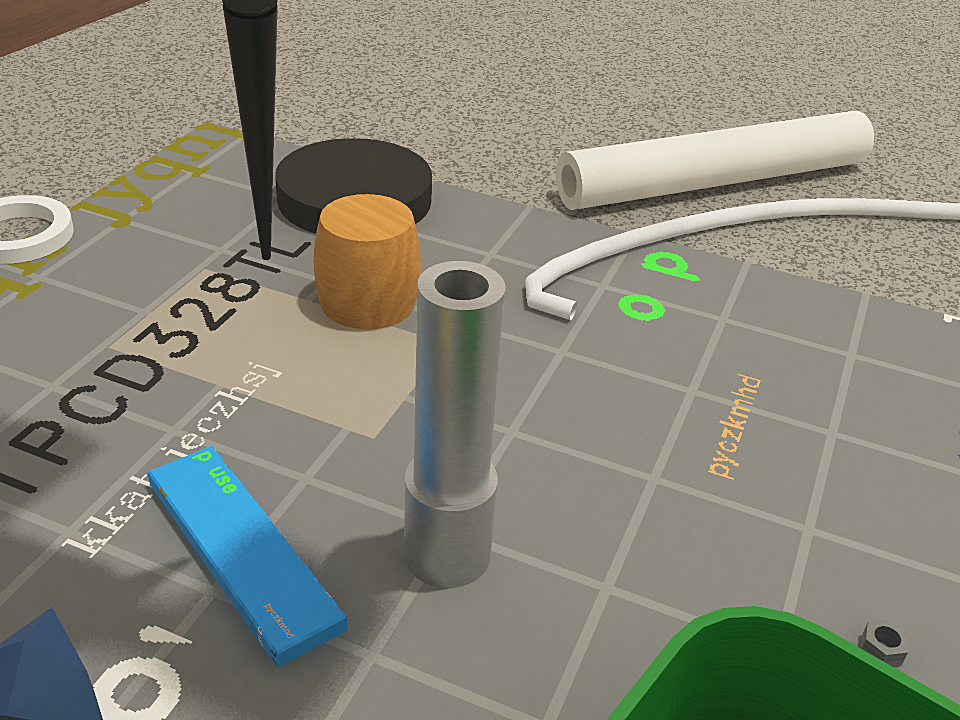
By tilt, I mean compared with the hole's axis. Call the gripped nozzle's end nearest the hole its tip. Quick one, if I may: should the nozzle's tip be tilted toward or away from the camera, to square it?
Toward

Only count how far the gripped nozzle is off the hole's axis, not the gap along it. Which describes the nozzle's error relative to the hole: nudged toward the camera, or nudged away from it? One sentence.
It's nudged away from the camera.

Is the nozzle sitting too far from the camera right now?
Yes

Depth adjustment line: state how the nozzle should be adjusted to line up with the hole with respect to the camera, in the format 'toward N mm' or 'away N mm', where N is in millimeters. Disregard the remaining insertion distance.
toward 4 mm

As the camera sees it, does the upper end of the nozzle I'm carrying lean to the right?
Yes

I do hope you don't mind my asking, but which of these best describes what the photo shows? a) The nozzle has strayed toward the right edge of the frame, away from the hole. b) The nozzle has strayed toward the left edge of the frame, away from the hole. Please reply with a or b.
b
